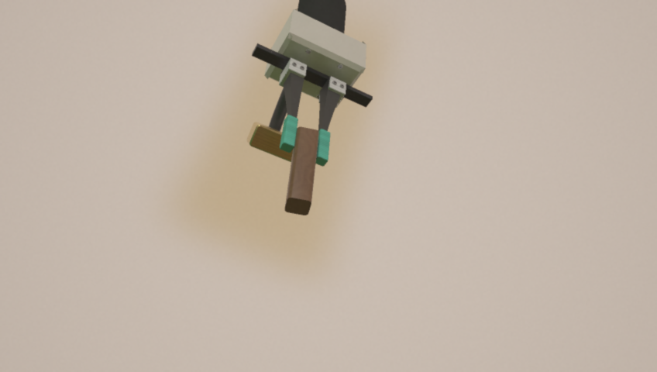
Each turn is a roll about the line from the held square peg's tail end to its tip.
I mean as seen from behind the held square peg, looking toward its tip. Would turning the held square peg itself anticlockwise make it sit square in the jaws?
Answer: yes
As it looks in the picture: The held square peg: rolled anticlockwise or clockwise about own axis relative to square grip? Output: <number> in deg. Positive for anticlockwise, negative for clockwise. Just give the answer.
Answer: 16
